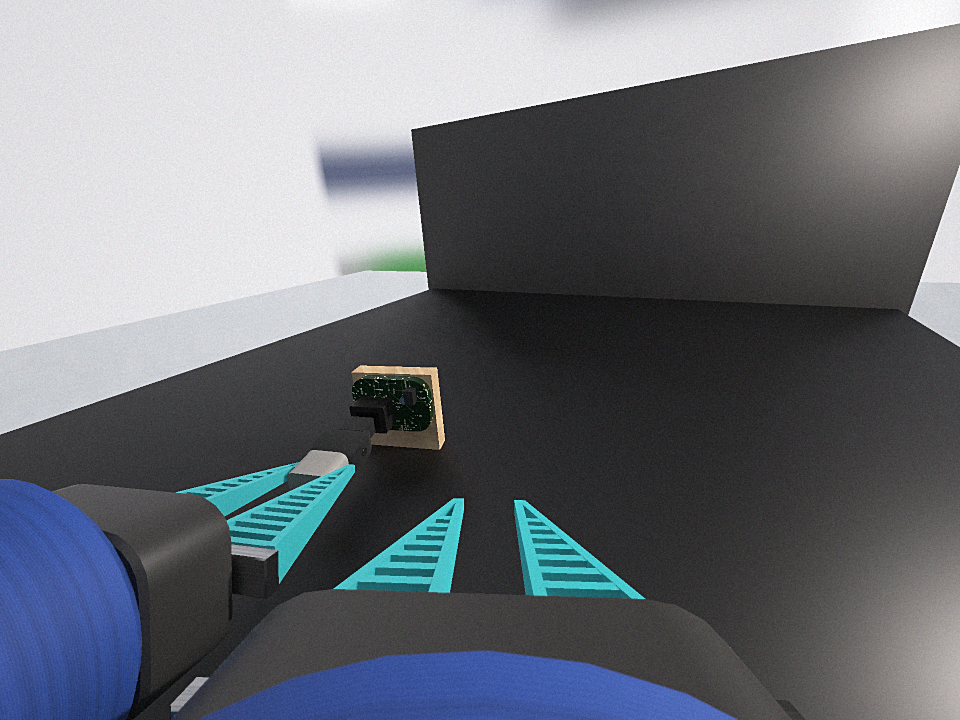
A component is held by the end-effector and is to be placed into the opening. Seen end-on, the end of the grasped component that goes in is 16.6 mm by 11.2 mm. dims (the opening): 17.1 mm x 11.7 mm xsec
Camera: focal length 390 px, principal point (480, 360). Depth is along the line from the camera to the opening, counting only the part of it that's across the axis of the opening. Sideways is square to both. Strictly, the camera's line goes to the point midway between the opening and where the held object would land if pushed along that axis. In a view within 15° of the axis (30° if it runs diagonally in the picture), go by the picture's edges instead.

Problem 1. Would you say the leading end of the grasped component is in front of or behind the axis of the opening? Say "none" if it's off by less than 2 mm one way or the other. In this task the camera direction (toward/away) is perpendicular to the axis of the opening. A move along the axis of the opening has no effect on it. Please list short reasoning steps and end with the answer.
Tip at (363, 423), opening at (368, 419)
Gap along the axis ≈ 0.5 mm
Pushed straight in, it lands at (363, 423)
Its miss has a component of 5.3 px away from the viewer
Scale that way ≈ 1.14 px/mm
Offset = 5.3 / 1.14 = 4.6 mm
=> behind

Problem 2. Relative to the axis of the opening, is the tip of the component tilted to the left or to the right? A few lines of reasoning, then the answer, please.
Tip at (363, 423)
50 mm back along its center line: (323, 471)
If it were straight, that would be at (320, 468)
The difference has a component of 3.9 px to the right
At about 1.76 px/mm, that's 3.9 / 1.76 = 2.2 mm
Its back end leans asin(2.2 / 50) = 3° that way, so its tip points to the left
=> left
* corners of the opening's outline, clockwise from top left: (355, 411), (378, 413), (381, 428), (358, 426)
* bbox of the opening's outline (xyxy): [355, 411, 381, 428]
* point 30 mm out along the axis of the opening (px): (344, 444)
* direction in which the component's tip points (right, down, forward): [0.19, -0.39, 0.90]
